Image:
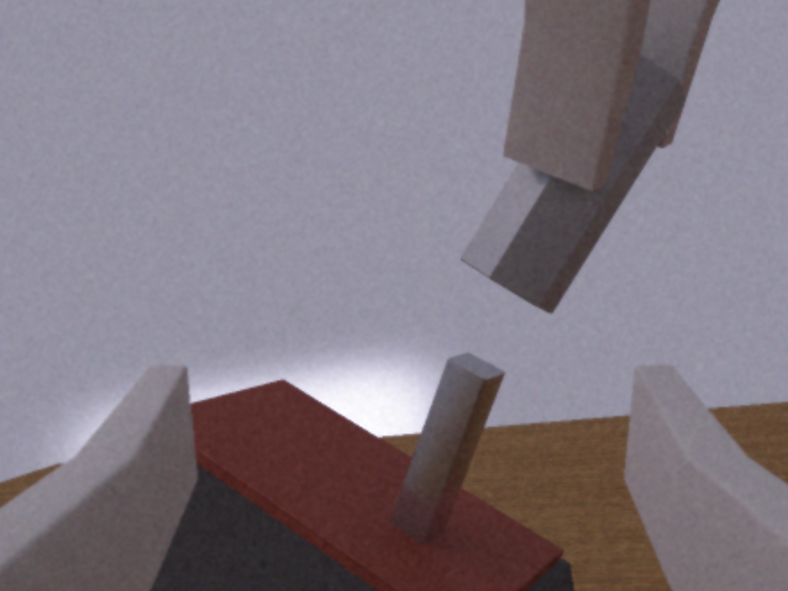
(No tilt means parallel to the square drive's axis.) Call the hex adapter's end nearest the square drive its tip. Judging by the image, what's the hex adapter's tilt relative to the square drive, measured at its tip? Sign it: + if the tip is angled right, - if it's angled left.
-11°

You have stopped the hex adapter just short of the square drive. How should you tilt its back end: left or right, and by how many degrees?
Left, 11°

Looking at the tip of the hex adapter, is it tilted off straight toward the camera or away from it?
Toward

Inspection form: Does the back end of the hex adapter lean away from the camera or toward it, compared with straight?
The back end leans 12° away from the camera.

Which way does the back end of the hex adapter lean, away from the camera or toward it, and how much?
Away from the camera, 12 degrees.
